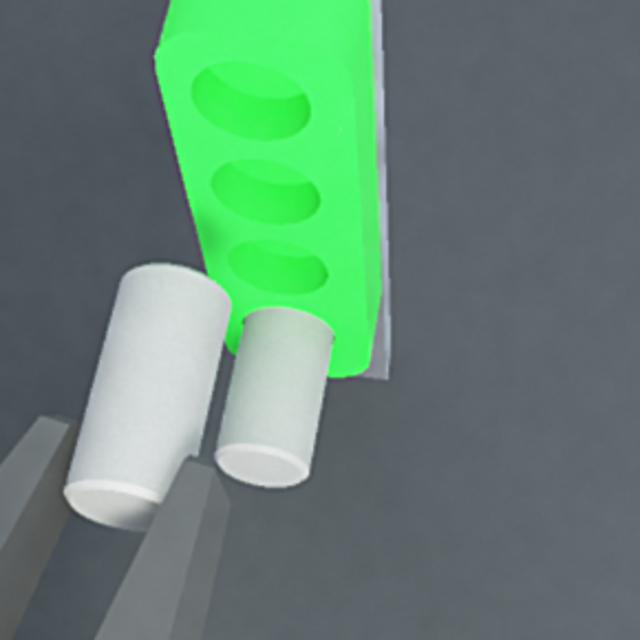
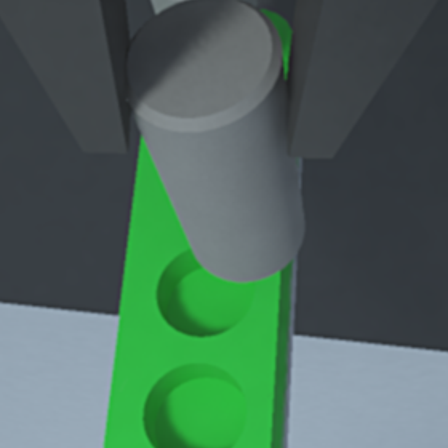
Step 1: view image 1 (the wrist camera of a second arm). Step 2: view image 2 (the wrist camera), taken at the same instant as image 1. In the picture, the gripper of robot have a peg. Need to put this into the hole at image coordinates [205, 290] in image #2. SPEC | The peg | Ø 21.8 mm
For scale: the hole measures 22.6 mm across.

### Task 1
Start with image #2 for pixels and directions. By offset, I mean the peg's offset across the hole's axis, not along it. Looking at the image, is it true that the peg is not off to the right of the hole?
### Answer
No
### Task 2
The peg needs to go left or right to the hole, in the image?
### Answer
Left
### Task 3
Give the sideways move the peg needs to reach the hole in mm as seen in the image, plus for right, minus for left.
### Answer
-12.2 mm
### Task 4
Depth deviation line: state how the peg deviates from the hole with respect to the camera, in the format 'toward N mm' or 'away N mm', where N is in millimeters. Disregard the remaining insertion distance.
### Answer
toward 4.6 mm
